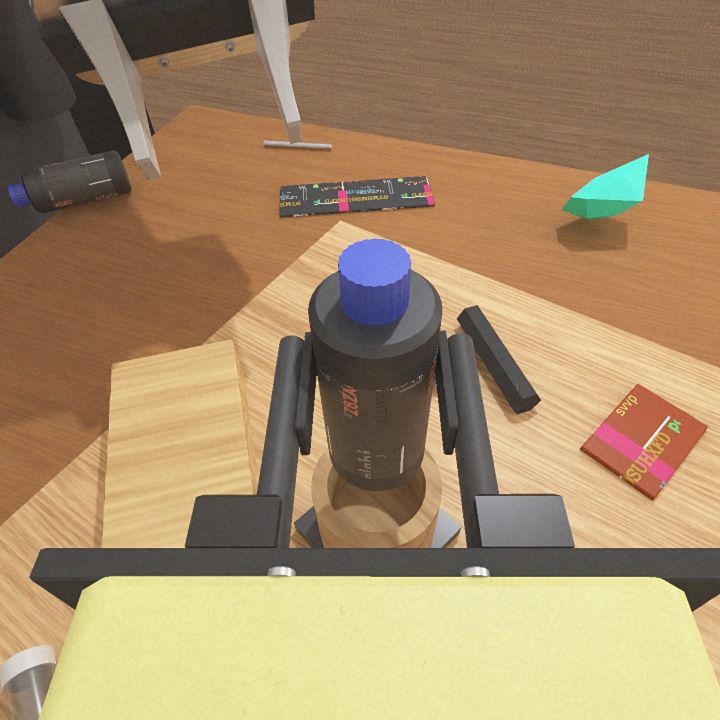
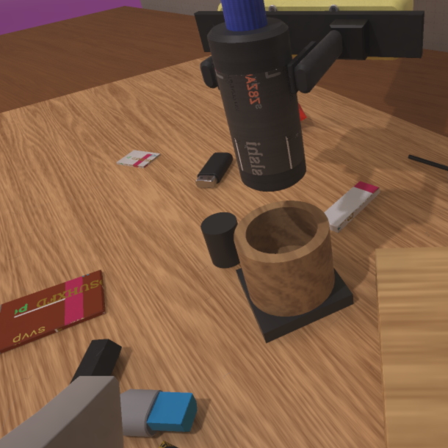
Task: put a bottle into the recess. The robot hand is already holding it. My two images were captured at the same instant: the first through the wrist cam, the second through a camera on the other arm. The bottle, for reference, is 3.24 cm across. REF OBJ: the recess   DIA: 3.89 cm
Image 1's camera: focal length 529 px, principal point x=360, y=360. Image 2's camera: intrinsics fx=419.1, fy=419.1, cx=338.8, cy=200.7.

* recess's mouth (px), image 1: x=376, y=483
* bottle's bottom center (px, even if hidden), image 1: x=376, y=449
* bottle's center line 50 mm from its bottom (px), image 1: x=375, y=356
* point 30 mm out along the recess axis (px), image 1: x=375, y=444
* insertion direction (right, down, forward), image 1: [0.03, 0.63, 0.77]
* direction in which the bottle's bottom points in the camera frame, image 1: [0.03, 0.63, 0.77]
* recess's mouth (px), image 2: x=281, y=228
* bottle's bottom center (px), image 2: x=274, y=175
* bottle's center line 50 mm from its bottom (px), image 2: x=256, y=77
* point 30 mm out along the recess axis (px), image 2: x=273, y=182
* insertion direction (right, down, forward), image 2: [0.06, 0.80, 0.59]
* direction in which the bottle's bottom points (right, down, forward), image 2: [0.06, 0.81, 0.59]
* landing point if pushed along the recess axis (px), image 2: x=283, y=225
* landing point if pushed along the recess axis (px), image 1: x=377, y=491
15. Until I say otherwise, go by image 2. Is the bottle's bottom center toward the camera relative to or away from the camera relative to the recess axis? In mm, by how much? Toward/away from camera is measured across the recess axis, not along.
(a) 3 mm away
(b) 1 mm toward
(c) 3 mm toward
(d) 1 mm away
a
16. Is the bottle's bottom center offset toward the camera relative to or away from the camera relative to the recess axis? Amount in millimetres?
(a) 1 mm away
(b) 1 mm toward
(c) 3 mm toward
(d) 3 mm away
d
